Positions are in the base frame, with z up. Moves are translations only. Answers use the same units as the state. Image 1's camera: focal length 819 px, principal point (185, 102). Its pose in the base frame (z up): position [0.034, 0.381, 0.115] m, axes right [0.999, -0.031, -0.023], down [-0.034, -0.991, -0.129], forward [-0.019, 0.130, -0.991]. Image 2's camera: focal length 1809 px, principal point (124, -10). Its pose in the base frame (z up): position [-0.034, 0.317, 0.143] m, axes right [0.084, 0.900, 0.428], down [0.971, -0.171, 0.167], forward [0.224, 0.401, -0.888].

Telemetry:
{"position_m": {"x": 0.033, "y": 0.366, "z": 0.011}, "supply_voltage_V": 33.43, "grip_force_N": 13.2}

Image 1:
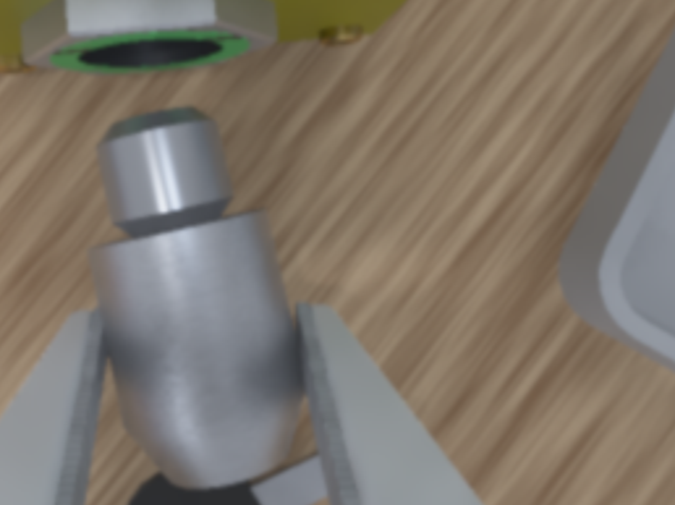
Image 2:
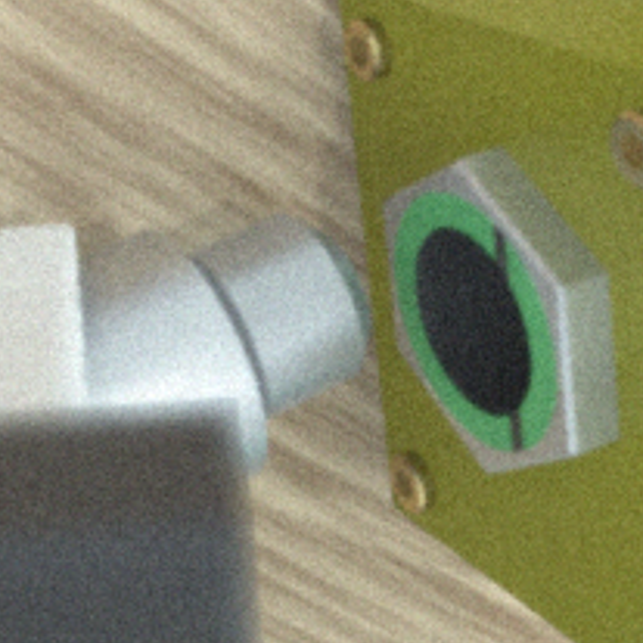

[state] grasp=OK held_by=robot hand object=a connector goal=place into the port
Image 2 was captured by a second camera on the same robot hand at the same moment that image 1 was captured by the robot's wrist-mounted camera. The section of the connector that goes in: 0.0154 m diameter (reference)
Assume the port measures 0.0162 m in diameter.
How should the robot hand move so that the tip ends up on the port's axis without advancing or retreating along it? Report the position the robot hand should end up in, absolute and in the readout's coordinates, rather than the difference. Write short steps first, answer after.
Now at {"x": 0.033, "y": 0.366, "z": 0.011}
Move by {"x": 0.001, "y": 0.000, "z": 0.012}
x: 0.033 + 0.001 = 0.034
y: 0.366 + 0.000 = 0.366
z: 0.011 + 0.012 = 0.023
=> {"x": 0.034, "y": 0.366, "z": 0.023}
